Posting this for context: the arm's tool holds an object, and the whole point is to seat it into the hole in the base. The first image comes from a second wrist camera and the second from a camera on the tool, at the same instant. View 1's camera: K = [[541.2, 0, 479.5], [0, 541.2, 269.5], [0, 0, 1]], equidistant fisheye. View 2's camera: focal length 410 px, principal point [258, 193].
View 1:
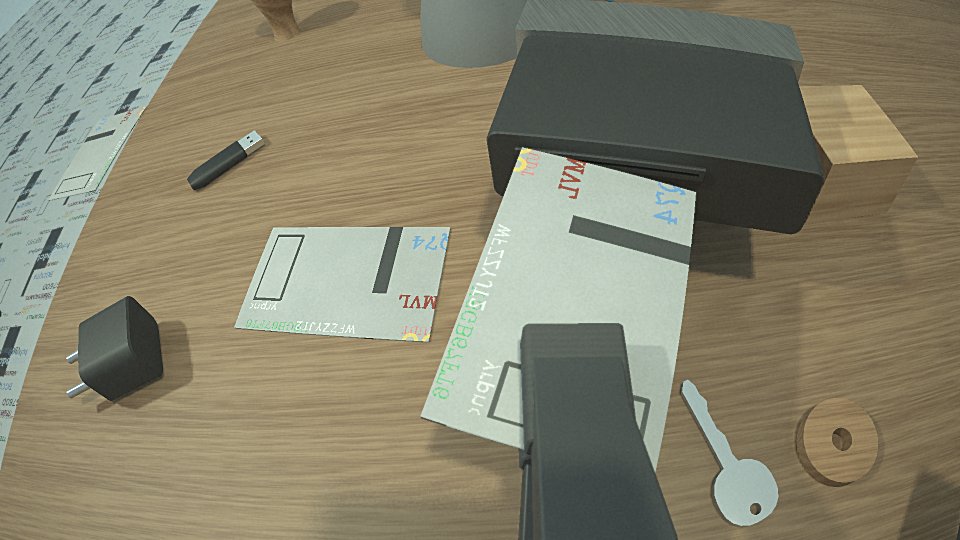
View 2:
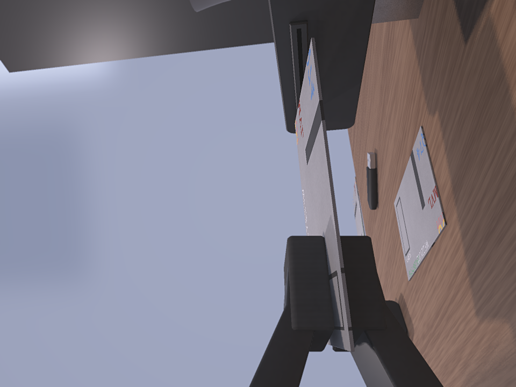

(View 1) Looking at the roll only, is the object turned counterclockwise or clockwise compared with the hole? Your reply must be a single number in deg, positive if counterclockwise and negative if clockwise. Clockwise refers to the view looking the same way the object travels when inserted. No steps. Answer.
-8
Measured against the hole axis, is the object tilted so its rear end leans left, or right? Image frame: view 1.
Left
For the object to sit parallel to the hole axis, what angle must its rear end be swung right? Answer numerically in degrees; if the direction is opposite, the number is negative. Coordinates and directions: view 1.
4
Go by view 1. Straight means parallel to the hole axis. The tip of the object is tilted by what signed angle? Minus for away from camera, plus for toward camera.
+2°
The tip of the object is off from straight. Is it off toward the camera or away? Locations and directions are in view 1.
toward
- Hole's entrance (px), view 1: [609, 164]
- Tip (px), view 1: [609, 169]
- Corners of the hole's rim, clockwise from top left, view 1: [524, 154], [696, 174], [695, 177], [524, 157]
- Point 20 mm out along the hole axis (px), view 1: [602, 214]
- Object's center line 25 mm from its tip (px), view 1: [594, 234]
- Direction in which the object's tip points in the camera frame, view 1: [0.30, -0.81, 0.49]
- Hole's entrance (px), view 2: [301, 83]
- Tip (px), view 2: [302, 87]
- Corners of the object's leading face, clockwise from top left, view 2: [310, 40], [313, 40], [297, 121], [295, 121]
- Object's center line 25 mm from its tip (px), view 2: [310, 152]
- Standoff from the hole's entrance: 1.7 mm
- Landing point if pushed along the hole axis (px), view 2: [302, 83]
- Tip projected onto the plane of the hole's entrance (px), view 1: [610, 165]
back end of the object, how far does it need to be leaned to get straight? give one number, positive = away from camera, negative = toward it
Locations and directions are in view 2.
-4°
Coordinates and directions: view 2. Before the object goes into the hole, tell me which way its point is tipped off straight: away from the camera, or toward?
Toward
